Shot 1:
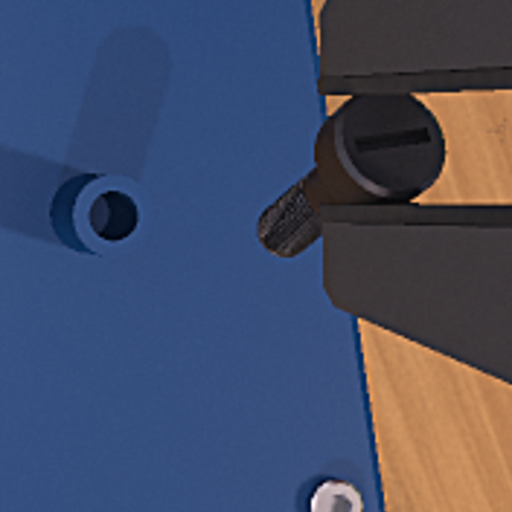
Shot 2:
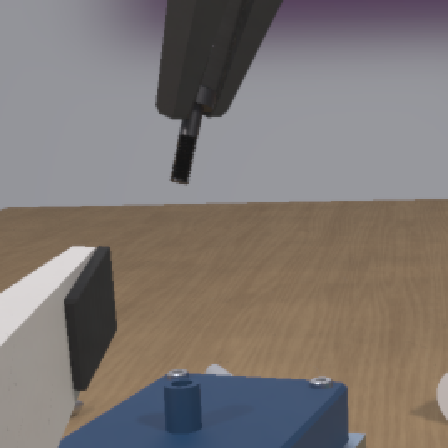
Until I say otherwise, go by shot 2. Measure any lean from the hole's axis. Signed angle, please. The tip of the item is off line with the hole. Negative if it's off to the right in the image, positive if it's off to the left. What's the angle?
14°
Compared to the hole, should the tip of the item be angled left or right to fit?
Right.
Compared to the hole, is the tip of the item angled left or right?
Left.
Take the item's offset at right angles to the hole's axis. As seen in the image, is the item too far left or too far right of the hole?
Too far right
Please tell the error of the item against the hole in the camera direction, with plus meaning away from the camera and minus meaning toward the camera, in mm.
-1 mm
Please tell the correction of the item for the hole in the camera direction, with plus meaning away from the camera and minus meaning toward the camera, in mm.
+1 mm
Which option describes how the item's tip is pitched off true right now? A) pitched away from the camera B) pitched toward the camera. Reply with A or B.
B
